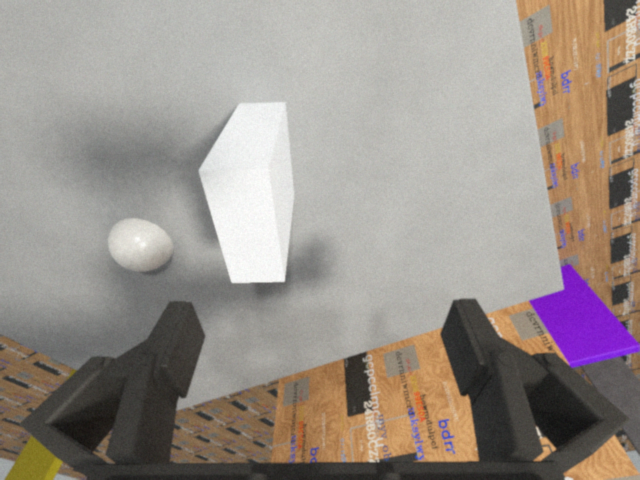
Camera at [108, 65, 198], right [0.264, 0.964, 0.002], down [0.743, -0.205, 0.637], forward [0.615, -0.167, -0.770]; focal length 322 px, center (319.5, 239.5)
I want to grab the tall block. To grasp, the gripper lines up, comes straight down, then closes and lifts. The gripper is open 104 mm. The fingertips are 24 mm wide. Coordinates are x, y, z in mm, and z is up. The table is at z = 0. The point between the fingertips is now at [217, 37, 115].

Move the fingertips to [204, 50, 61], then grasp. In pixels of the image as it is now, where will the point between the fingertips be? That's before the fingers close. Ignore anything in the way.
[339, 215]

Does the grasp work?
No
